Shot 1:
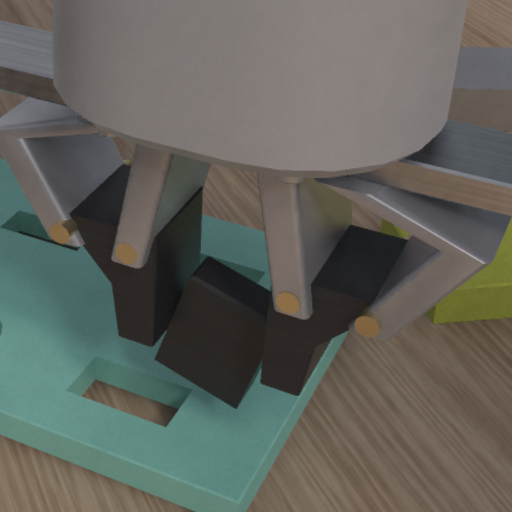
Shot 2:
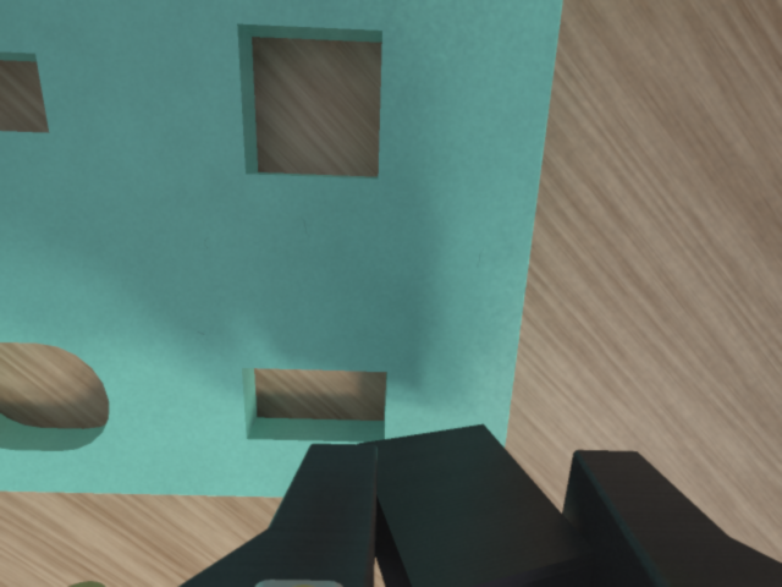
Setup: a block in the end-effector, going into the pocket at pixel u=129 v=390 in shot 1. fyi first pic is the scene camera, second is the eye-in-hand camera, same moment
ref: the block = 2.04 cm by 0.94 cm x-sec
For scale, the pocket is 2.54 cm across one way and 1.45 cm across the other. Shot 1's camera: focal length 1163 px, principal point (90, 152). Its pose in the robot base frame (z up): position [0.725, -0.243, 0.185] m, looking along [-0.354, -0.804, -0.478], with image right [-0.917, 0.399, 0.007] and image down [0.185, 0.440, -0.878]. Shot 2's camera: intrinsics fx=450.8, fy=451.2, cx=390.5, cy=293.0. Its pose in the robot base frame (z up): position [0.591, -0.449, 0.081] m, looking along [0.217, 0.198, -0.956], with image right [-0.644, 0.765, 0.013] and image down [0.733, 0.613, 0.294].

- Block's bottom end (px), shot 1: (202, 373)
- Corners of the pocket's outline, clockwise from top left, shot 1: (95, 356), (192, 389), (166, 427), (66, 390)
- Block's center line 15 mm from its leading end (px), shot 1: (224, 326)
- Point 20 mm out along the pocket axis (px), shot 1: (131, 320)
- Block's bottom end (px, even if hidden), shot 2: (419, 456)
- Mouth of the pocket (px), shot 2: (315, 406)
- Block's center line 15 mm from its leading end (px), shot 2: (462, 531)
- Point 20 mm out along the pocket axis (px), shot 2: (293, 484)
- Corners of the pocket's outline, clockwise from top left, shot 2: (241, 367), (387, 372), (384, 442), (246, 439)
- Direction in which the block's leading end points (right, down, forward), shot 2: [-0.30, -0.29, 0.91]
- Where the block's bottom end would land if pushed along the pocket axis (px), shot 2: (414, 412)
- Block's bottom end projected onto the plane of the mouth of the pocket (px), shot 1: (199, 417)
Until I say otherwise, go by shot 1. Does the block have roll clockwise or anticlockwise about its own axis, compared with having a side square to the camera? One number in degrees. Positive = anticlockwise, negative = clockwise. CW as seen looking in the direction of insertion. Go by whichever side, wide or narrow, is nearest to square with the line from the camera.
-7
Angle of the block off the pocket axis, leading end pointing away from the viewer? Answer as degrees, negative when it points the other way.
7
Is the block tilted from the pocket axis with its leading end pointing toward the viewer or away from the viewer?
Away
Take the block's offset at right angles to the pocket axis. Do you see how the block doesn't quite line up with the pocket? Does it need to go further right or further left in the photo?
It needs to go further left.
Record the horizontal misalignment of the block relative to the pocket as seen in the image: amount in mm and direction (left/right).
16.2 mm right
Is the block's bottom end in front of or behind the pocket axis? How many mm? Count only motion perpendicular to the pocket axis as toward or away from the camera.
7.9 mm in front
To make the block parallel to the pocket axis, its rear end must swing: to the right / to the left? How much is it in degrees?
15 degrees left
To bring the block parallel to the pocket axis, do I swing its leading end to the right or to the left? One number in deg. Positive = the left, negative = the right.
-15
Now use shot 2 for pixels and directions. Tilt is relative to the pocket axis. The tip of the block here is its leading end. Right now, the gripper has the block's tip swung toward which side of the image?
Left
